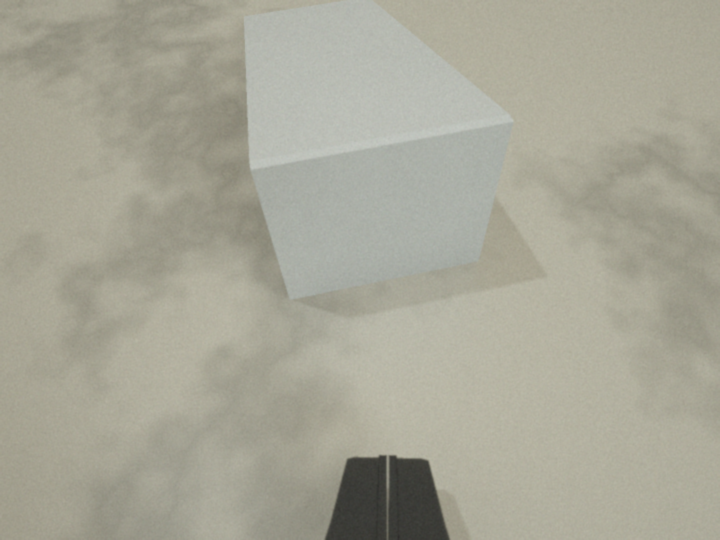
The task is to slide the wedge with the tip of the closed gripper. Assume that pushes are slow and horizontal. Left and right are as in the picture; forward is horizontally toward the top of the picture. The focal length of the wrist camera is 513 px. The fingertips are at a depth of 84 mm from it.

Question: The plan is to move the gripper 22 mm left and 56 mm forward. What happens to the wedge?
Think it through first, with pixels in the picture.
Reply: The push goes from [387, 472] to [282, 213].
In the picture, it goes mostly up.
The center of mass is at [346, 116]. Projected to the push's height, it's at [347, 125].
The push's line passes left of the center of mass.
Pushing up, left of the center of mass, turns it clockwise.
Answer: It slides, and turns clockwise by about 10° (seen from above).

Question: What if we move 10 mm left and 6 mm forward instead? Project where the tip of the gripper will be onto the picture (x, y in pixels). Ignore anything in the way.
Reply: [326, 436]

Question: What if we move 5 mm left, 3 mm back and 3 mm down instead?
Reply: [358, 493]

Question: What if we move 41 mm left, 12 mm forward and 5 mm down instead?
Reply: [168, 413]
